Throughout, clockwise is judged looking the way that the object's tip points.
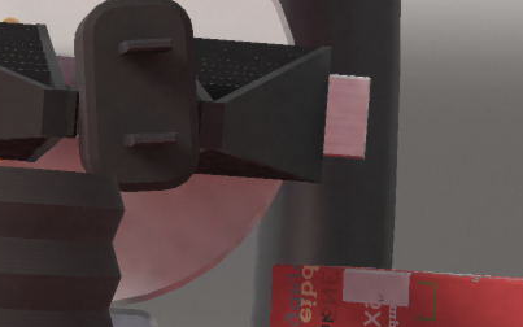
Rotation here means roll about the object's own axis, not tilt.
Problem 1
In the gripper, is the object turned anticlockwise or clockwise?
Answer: clockwise
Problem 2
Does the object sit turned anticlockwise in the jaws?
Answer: no
